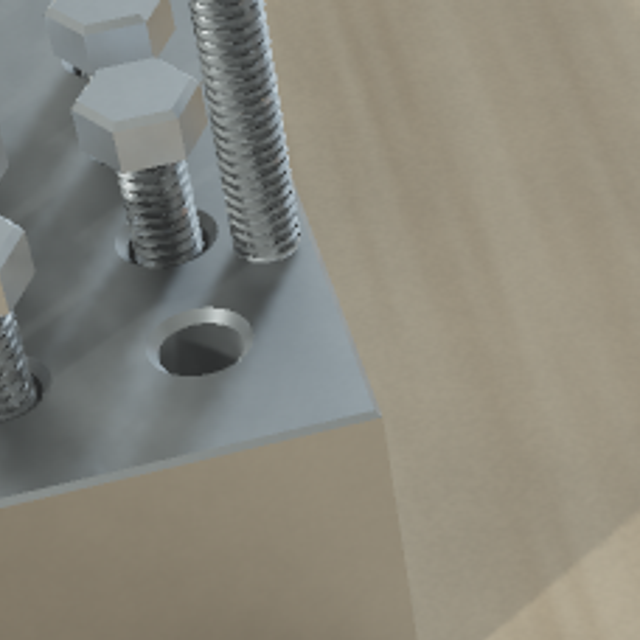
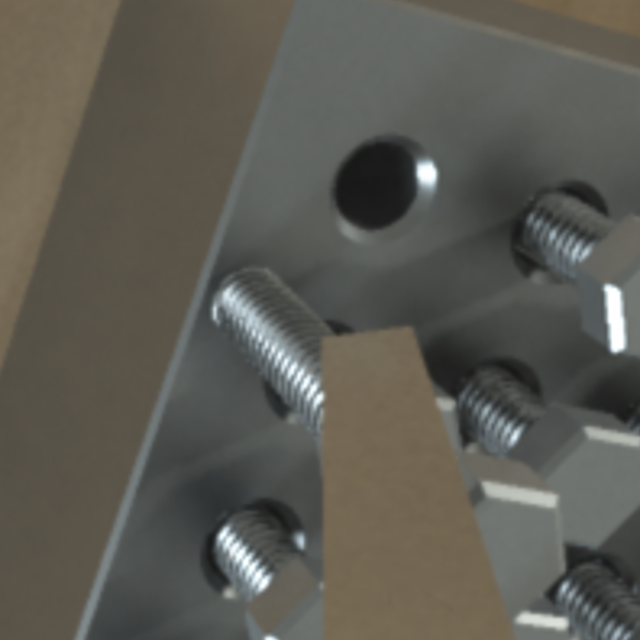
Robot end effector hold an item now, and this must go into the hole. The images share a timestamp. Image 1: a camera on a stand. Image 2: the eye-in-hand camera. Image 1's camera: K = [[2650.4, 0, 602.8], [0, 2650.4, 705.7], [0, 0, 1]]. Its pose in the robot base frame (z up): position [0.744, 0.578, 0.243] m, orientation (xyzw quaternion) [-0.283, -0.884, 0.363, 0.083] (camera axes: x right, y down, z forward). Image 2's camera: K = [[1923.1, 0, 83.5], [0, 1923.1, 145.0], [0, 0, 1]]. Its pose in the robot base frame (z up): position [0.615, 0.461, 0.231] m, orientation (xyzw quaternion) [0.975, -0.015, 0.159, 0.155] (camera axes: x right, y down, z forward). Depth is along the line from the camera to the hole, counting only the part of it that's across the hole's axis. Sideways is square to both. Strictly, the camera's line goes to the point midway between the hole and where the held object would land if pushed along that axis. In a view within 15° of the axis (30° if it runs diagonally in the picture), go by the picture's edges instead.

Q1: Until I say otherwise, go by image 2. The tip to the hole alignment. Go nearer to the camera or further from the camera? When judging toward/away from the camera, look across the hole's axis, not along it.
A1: further
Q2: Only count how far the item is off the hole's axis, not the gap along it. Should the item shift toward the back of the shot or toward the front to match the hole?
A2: Toward the back
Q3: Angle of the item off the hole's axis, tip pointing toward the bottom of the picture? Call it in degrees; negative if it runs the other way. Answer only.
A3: -2
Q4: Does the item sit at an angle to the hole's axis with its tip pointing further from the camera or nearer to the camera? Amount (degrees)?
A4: 0°
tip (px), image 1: (267, 244)
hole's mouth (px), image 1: (199, 341)
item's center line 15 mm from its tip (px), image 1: (241, 91)
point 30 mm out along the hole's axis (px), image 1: (131, 22)
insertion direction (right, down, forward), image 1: [0.06, 0.69, 0.72]
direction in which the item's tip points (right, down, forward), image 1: [0.05, 0.71, 0.70]
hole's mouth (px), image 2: (382, 190)
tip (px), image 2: (247, 301)
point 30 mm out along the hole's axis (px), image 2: (602, 344)
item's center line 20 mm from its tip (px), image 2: (359, 420)
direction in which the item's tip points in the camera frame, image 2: [-0.29, -0.32, 0.90]
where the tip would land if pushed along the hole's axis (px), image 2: (246, 300)
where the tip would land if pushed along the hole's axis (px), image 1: (267, 246)
